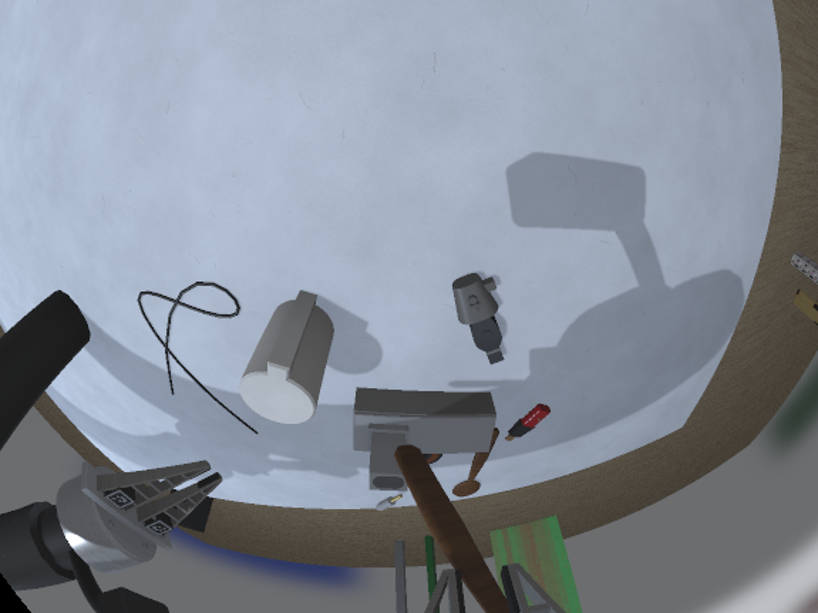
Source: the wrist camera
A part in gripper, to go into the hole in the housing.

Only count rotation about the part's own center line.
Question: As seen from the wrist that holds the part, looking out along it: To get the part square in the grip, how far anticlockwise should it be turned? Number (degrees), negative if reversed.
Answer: 7

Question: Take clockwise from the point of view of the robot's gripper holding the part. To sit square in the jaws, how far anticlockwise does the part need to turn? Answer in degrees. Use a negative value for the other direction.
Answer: 7
